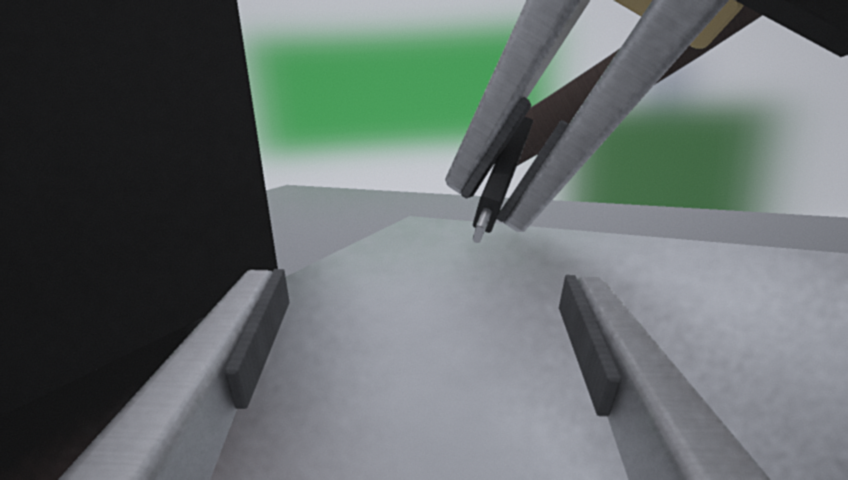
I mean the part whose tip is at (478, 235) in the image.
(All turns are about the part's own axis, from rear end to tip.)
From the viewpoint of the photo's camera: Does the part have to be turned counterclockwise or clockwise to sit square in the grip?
clockwise
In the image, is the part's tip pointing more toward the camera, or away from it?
toward
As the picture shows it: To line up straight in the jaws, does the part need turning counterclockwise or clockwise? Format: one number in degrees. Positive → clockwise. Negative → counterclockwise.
7
